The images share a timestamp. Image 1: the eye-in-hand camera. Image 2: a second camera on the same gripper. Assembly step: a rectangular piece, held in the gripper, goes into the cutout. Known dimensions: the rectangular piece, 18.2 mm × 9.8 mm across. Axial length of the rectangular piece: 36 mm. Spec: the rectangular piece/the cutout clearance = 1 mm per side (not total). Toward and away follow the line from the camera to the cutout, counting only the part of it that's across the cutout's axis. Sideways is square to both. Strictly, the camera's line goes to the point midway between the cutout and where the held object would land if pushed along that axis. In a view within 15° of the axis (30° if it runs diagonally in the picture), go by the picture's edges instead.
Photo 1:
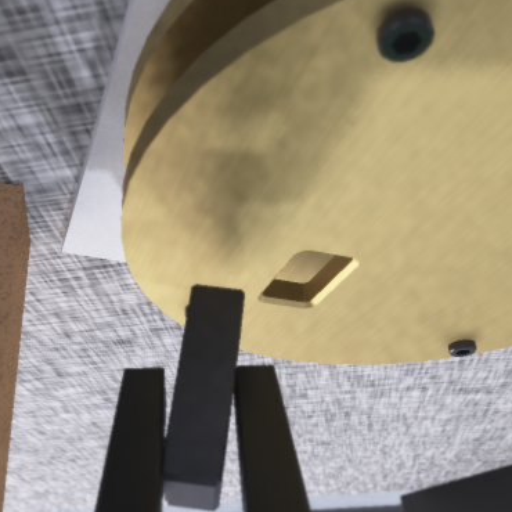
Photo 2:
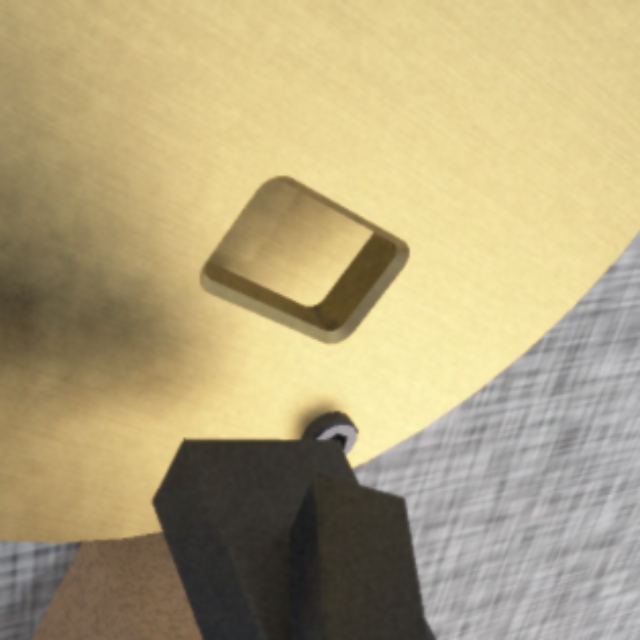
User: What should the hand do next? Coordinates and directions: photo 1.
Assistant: Tilt the rectangular piece's tail end 9° right and 4° farther from the camera, pivoting on its tip. Twist it 19° clockwise, as seen from its tail end. Shift the rectangular piece 17.7 mm right and 7.3 mm farther from the camera. Then guide it straight in.
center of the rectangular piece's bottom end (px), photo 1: [218, 309]
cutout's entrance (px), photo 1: [306, 281]
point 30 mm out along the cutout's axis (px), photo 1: [320, 422]
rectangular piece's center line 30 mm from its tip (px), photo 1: [195, 459]
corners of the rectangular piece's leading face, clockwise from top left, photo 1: [196, 283], [241, 288], [237, 332], [197, 327]
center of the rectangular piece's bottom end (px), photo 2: [243, 464]
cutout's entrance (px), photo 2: [309, 266]
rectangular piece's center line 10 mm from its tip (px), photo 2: [277, 542]
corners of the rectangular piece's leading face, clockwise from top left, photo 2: [183, 436], [329, 438], [297, 489], [156, 492]
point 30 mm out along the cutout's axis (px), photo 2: [467, 456]
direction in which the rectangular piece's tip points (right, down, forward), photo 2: [-0.36, -0.76, 0.53]
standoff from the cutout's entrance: 8.6 mm
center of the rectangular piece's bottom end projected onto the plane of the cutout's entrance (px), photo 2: [209, 412]
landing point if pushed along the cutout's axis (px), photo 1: [216, 270]

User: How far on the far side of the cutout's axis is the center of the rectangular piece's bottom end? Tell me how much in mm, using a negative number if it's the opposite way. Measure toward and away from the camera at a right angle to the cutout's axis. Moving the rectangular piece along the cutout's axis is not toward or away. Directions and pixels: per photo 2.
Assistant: 8.4
